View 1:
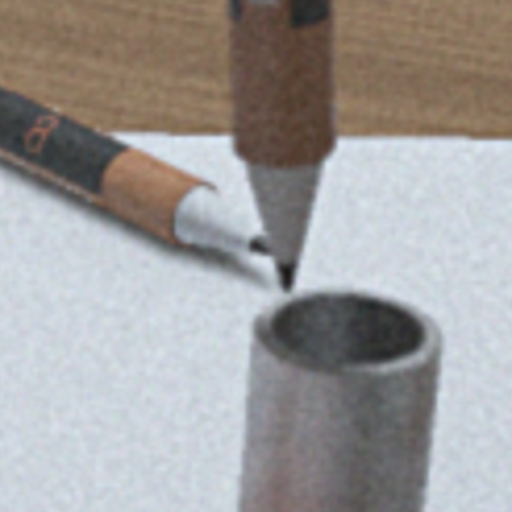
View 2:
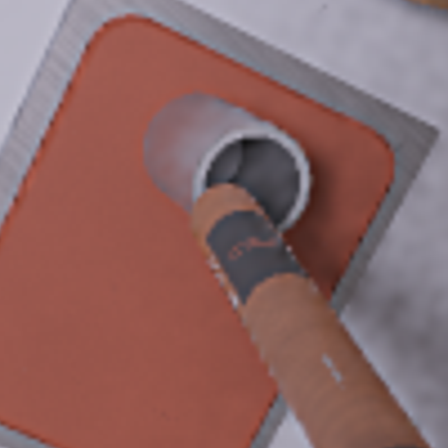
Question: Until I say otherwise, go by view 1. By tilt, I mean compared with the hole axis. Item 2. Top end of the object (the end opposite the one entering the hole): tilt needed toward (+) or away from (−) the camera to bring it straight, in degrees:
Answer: -2°
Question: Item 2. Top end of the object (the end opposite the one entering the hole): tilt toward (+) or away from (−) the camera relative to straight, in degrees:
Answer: 2°
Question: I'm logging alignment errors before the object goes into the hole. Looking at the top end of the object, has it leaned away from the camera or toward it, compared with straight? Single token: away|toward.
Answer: toward
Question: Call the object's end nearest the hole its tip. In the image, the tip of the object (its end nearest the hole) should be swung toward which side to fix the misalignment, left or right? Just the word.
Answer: left
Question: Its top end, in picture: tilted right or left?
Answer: left
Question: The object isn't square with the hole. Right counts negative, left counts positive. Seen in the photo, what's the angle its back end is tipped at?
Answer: 5°
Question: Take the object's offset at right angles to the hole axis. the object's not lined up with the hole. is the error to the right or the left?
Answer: to the left
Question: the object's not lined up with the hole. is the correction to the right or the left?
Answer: to the right
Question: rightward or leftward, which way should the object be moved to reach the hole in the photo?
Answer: rightward
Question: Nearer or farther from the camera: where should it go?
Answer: nearer
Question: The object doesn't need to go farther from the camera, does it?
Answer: No, it doesn't.
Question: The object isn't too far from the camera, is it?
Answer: Yes, it is.
